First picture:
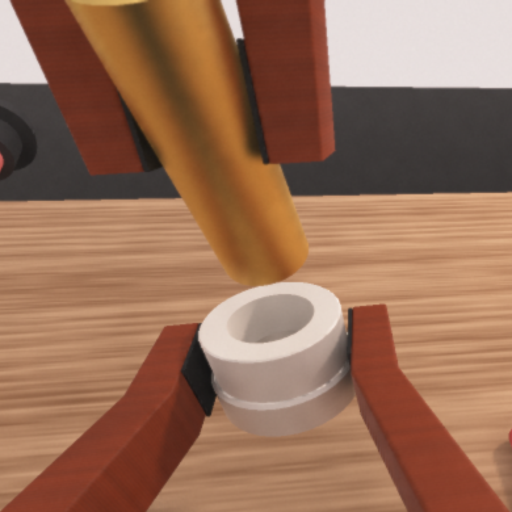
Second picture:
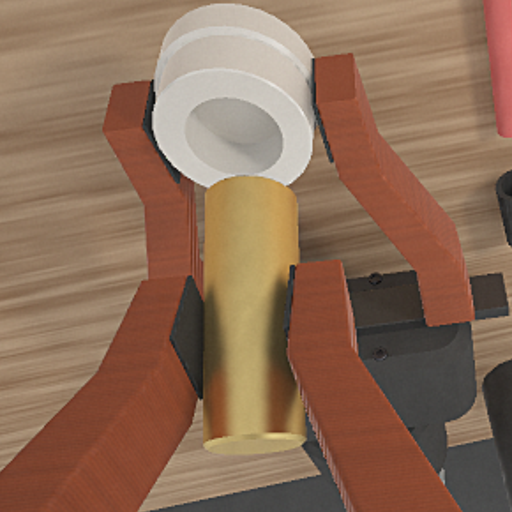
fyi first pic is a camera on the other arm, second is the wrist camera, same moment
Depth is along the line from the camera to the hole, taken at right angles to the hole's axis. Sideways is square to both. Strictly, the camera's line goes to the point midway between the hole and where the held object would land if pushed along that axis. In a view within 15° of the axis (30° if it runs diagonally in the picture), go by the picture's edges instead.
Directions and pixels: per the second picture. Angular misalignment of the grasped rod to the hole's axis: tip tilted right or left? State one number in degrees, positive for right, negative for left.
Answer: -6

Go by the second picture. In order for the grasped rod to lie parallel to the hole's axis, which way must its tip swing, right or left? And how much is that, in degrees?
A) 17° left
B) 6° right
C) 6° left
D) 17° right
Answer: B

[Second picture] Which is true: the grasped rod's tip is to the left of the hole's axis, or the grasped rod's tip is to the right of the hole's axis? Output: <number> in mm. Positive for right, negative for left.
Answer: 5

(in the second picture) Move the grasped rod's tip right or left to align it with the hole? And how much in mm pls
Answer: 5 mm left

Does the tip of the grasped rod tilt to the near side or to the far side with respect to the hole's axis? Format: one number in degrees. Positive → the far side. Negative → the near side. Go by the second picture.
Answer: -17
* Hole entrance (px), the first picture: (271, 317)
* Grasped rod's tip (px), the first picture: (267, 256)
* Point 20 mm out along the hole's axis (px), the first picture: (246, 242)
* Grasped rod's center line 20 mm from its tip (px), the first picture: (232, 180)
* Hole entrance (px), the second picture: (235, 138)
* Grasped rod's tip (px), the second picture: (251, 196)
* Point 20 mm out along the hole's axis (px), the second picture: (227, 200)
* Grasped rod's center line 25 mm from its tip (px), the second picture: (253, 306)
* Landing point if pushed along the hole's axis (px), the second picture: (256, 144)
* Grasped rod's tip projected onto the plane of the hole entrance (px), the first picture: (287, 320)

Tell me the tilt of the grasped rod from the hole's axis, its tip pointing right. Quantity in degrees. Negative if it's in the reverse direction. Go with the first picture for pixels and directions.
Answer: 6
